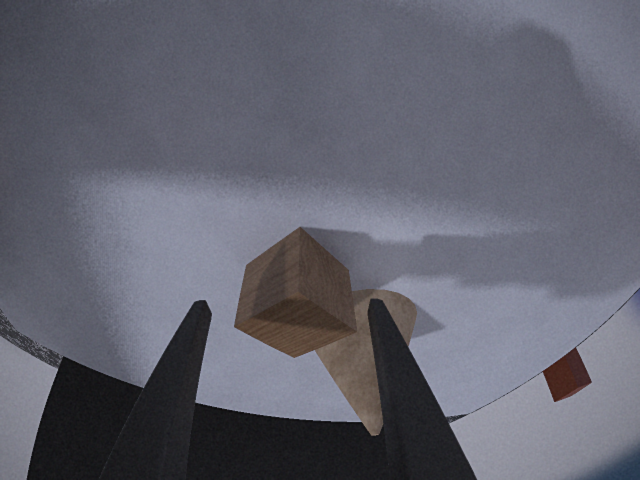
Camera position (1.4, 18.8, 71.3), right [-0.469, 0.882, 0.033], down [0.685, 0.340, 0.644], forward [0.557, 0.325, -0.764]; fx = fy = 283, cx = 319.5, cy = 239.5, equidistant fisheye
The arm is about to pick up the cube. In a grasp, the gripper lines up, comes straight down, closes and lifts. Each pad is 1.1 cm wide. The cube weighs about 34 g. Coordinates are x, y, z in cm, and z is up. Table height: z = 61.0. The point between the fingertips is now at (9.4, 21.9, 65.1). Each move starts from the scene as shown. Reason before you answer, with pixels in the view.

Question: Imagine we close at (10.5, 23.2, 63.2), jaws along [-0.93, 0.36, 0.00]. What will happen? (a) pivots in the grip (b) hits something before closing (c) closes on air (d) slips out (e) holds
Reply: Open fingertips: (262, 320) and (359, 264)
Their height above the table: 2.2 cm
Way in: clear.
The fingers overlap it by 1.6 cm from their tips.
Width at the pads: 3.7 cm
Once gripped, the pads press on it head-on.
Weight: about 34 g
Center of mass: (296, 296), 0.0 cm horizontally from the middle of where it's gripped
The pads can hold that.
Answer: e

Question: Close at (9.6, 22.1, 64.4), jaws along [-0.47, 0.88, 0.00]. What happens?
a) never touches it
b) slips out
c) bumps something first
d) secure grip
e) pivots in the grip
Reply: Open fingertips: (215, 297) and (366, 295)
Their height above the table: 3.4 cm
Way in: clear.
The fingers overlap it by 0.5 cm from their tips.
They meet a corner or a slope.
That's too steep for friction to hold.
Answer: b

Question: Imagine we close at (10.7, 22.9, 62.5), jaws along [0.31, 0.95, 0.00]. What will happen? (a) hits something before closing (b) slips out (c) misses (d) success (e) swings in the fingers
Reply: Open fingertips: (244, 251) and (338, 310)
Their height above the table: 1.5 cm
Way in: clear.
The fingers overlap it by 2.3 cm from their tips.
Width at the pads: 3.8 cm
Once gripped, the pads press on it head-on.
Weight: about 34 g
Center of mass: (296, 296), 0.3 cm horizontally from the middle of where it's gripped
The pads can hold that.
Answer: d

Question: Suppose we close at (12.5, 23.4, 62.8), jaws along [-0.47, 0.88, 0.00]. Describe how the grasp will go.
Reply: Open fingertips: (235, 312) and (351, 311)
Their height above the table: 1.8 cm
Way in: clear.
The fingers overlap it by 2.0 cm from their tips.
They meet a corner or a slope.
That's too steep for friction to hold.
Answer: It slips out as the fingers close.

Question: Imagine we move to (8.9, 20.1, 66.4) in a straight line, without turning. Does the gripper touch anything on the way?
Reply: Path of the gripper's tip: (286, 308) to (237, 318)
Height above the table: 4.1 cm to 5.4 cm
Nothing is in the way.
Answer: No

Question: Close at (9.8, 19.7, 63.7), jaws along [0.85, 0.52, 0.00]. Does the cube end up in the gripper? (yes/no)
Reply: Open fingertips: (212, 205) and (252, 314)
Their height above the table: 2.7 cm
Way in: a finger hits the cube at (260, 336).
Answer: no
